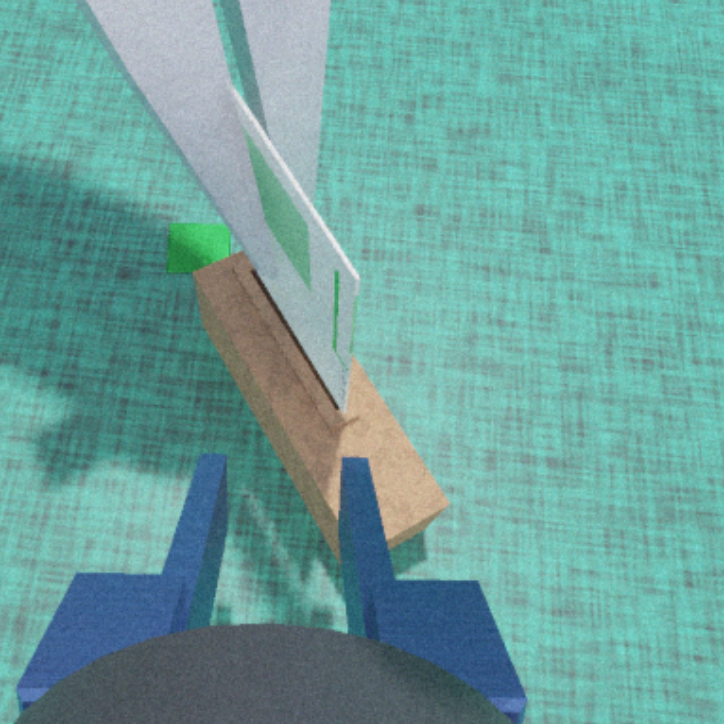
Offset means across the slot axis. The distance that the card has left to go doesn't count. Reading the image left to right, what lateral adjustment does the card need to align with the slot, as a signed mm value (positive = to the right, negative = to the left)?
-1.7 mm
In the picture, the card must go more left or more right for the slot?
More left
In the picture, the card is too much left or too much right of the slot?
Too much right
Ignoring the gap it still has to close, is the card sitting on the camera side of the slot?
Yes
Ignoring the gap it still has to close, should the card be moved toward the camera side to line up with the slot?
No
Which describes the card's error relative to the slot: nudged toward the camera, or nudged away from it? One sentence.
It's nudged toward the camera.
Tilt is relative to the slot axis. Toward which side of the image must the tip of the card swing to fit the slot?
Left
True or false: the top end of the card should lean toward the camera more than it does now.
False
